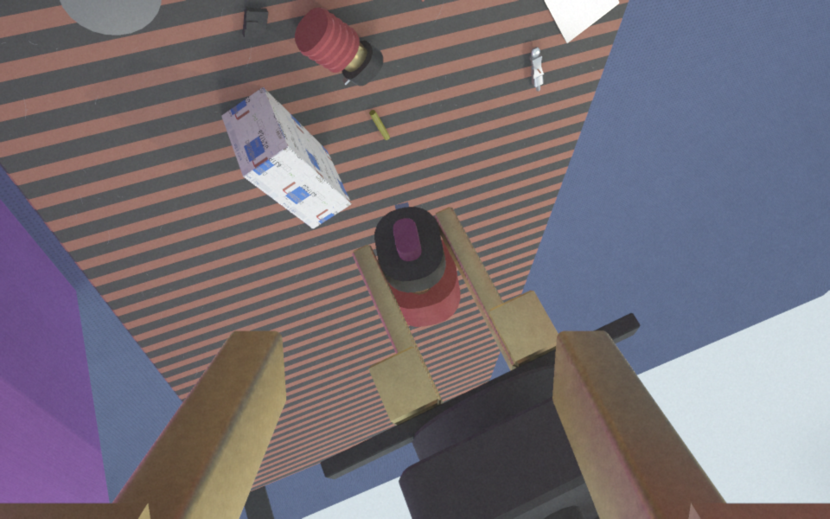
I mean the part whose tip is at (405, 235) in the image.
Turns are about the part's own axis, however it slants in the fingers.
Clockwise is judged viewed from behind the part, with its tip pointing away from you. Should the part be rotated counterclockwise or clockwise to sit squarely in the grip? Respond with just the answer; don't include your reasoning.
Clockwise
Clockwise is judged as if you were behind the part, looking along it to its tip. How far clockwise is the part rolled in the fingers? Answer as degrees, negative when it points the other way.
-14
